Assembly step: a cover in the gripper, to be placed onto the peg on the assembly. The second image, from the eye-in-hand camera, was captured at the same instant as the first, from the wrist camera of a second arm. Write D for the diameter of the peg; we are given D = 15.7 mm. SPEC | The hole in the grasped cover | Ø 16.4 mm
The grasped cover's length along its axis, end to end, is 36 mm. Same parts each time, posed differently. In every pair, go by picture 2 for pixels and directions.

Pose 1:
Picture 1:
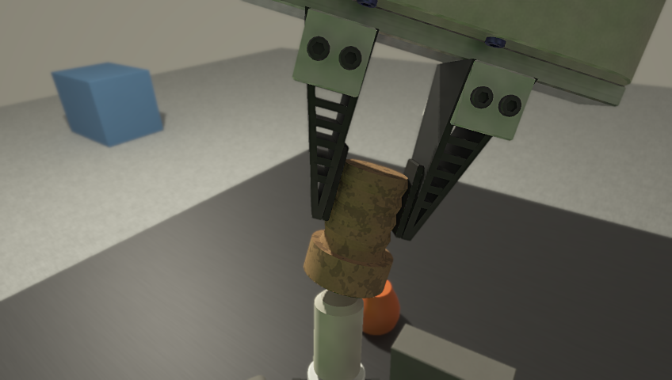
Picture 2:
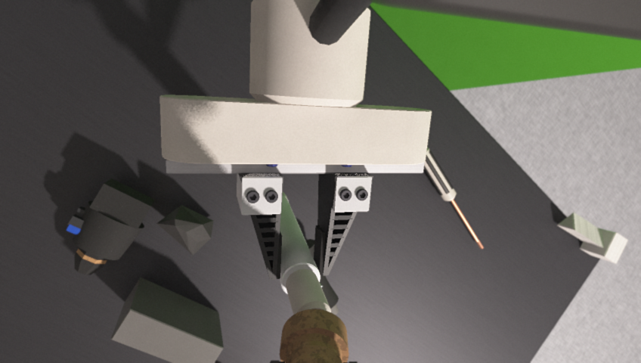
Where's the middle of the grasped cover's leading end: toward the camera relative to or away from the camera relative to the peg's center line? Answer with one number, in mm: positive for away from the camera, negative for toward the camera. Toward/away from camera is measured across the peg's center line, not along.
2

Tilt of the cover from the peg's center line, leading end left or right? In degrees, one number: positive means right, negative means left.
14

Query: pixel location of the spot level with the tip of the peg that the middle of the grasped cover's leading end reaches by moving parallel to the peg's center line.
[311, 324]

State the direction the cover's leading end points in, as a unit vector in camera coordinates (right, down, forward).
[0.00, -0.38, 0.92]

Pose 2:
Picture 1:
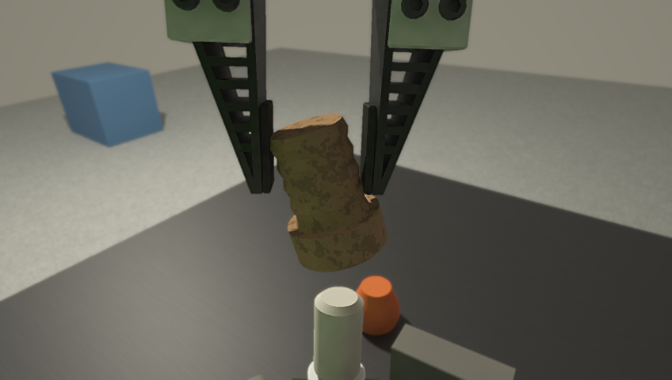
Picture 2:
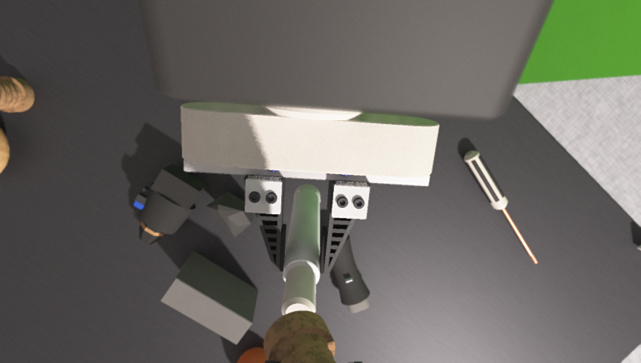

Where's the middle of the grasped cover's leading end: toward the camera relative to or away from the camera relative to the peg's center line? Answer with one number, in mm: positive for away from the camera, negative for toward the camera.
-6

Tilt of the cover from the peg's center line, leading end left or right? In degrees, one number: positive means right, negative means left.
-17

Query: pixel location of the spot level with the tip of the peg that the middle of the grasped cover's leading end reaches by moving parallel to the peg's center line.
[298, 303]

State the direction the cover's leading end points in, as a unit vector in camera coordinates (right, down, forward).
[-0.30, -0.32, 0.90]

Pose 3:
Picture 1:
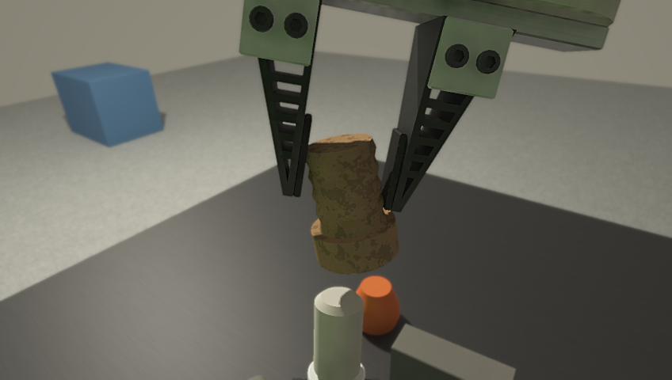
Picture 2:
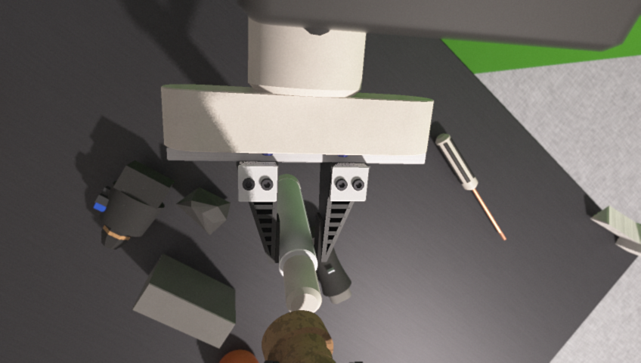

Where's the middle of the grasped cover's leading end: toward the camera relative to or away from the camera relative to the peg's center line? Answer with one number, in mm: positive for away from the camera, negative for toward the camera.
4

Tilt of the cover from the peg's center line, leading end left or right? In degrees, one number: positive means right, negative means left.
-12

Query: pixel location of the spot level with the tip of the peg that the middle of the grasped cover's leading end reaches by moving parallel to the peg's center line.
[291, 314]

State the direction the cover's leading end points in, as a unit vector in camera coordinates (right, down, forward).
[-0.34, -0.33, 0.88]

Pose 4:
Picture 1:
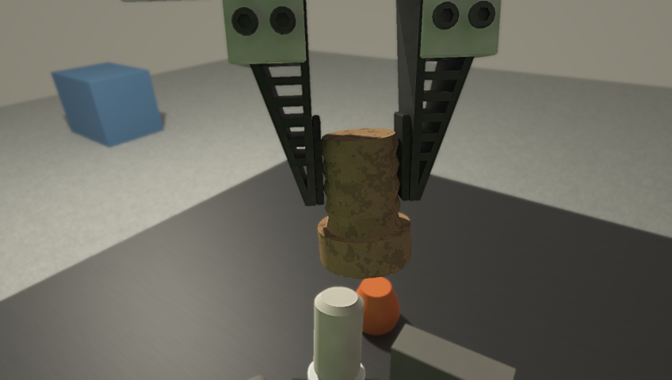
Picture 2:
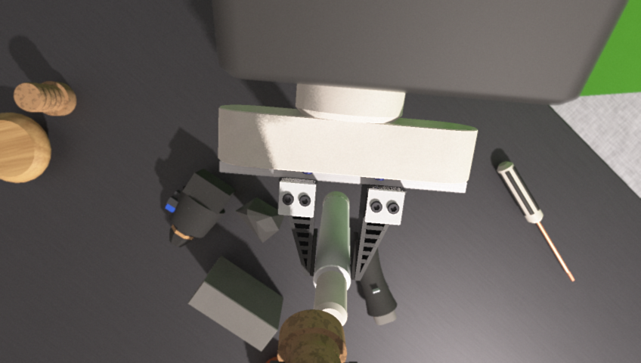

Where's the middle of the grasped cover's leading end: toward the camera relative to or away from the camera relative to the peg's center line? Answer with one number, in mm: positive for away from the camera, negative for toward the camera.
-5

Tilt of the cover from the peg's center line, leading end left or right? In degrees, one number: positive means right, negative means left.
-6

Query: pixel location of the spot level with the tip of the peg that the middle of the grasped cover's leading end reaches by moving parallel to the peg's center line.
[314, 308]

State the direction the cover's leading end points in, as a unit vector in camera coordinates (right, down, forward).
[-0.04, -0.36, 0.93]
